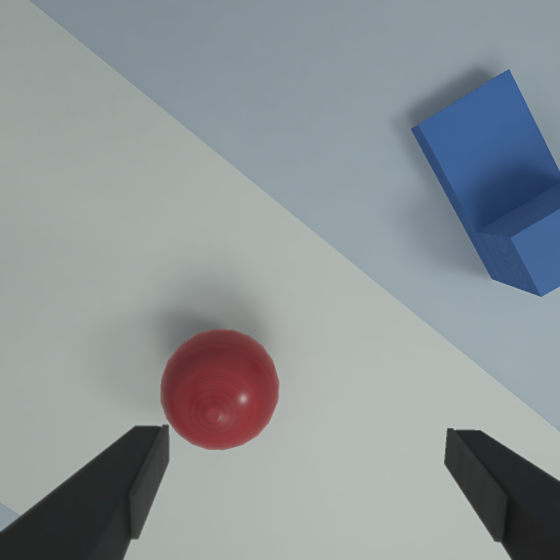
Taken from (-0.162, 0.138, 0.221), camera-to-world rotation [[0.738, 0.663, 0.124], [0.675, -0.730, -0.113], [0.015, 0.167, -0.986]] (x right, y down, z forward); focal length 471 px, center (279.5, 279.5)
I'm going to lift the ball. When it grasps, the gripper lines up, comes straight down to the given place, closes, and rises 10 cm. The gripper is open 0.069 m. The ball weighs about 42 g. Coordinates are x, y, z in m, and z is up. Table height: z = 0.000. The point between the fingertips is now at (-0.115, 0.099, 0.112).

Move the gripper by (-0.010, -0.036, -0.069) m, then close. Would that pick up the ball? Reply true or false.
false

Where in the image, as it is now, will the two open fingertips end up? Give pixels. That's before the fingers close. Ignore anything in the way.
(128, 401) and (301, 403)

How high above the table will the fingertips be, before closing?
0.042 m

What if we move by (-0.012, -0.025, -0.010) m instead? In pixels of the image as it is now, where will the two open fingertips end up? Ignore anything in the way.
(84, 459) and (337, 462)

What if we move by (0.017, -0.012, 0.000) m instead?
(192, 515) and (459, 518)
